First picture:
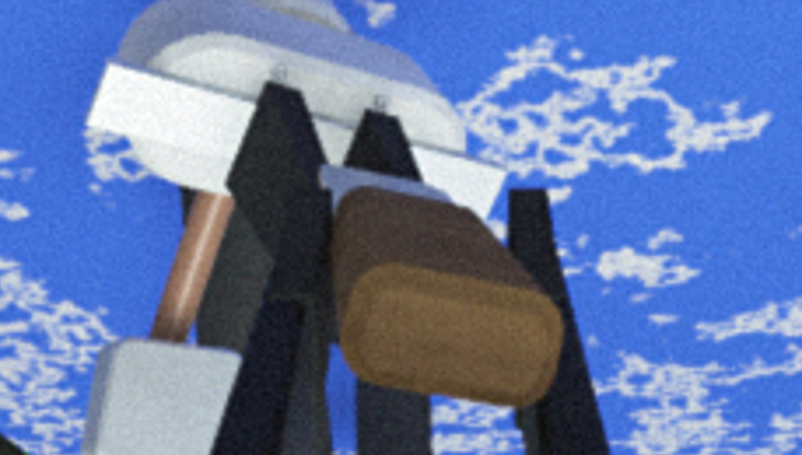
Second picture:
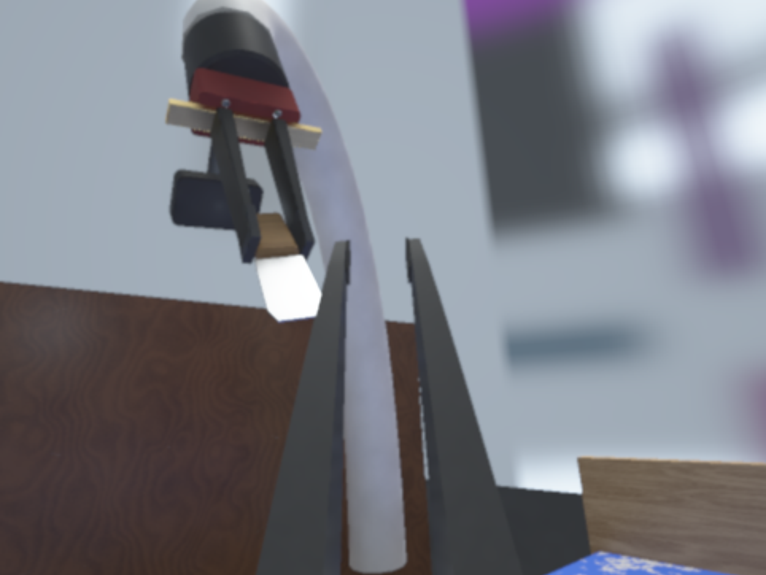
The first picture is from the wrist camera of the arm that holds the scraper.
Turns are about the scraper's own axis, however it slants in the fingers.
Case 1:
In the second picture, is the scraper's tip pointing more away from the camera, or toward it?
Toward
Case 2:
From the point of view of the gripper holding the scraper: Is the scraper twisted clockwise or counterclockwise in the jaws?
Clockwise
